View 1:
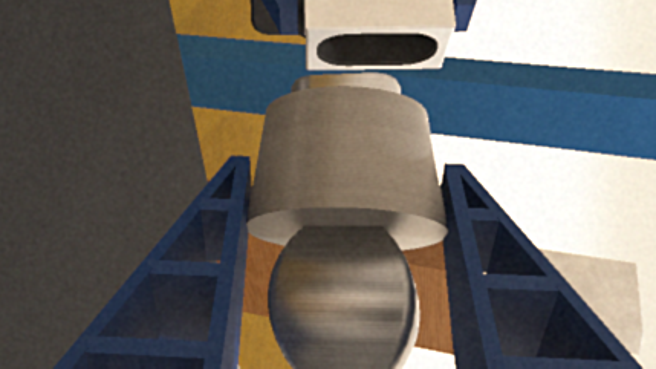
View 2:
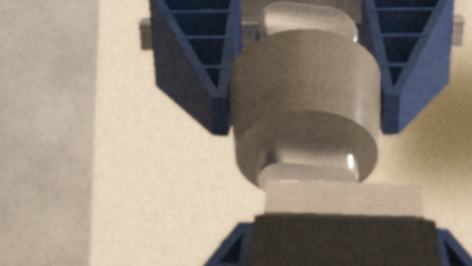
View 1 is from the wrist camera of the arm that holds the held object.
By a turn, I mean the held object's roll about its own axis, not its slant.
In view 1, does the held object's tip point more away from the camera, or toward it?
away
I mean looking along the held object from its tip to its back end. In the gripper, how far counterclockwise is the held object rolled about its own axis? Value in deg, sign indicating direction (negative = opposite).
-10
